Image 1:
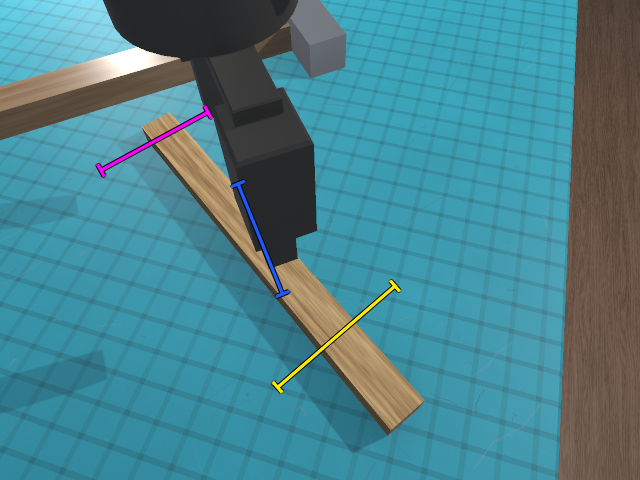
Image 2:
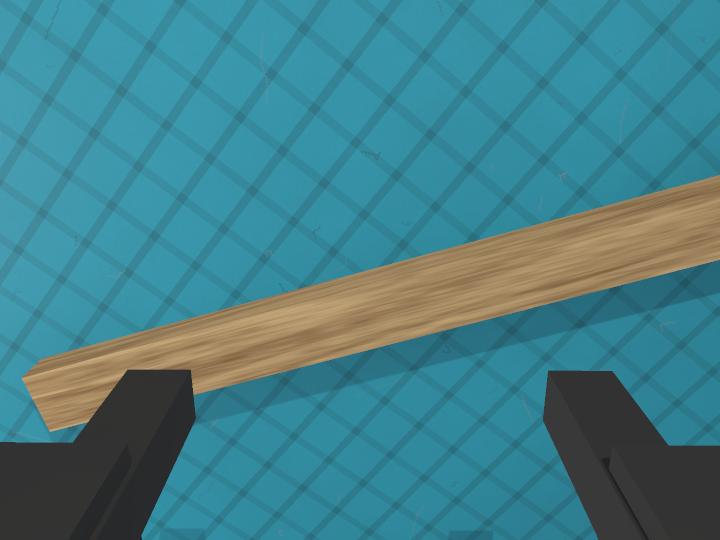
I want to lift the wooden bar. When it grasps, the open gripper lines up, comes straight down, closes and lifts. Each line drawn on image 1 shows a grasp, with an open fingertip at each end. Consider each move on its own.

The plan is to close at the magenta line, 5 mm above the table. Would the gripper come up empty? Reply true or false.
false

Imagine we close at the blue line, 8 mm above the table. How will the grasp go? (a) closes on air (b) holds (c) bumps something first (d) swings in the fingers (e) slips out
c
